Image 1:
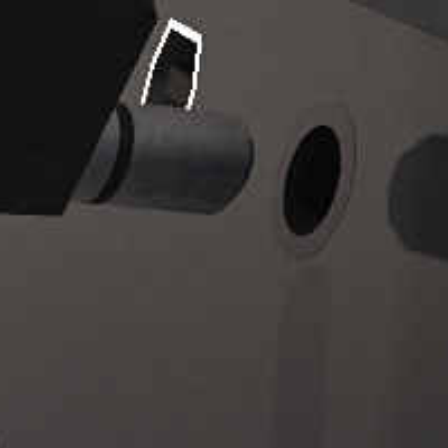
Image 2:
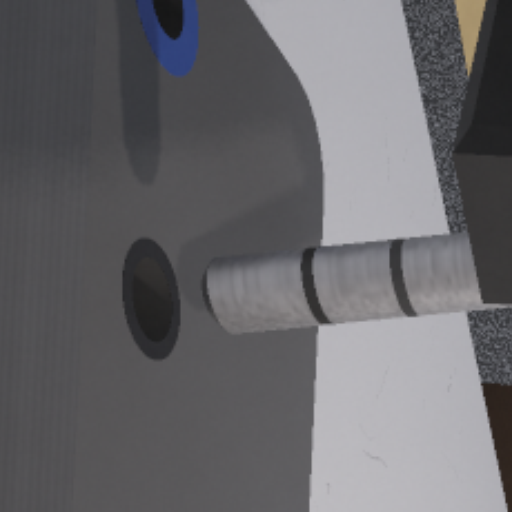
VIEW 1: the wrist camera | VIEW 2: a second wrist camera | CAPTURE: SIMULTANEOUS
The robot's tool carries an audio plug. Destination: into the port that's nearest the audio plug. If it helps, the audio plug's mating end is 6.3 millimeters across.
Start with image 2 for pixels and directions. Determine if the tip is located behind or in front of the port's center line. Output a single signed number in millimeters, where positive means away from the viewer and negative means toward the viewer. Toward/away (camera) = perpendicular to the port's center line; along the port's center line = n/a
-1

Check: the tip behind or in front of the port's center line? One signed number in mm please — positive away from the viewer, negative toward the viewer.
-1

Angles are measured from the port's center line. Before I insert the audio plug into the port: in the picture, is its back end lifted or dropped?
Lifted

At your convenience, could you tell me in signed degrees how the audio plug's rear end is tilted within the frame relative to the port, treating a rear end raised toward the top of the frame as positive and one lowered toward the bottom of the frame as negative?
+8°

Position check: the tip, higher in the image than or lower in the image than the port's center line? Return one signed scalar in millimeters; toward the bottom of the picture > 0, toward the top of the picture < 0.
-1

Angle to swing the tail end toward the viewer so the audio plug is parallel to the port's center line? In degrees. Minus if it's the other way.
-2

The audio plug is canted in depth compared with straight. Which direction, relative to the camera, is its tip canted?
Away from the camera

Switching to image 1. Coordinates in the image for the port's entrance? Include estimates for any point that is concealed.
(311, 181)

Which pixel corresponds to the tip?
(232, 165)

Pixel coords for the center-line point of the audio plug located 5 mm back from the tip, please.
(162, 158)

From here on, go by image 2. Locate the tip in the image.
(215, 296)

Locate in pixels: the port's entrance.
(152, 300)

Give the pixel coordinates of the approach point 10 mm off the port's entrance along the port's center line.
(268, 306)

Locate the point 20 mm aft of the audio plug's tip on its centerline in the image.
(443, 274)

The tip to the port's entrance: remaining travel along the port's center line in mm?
6 mm

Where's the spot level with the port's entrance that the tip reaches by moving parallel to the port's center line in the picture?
(148, 293)

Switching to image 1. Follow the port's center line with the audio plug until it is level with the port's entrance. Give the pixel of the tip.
(318, 170)
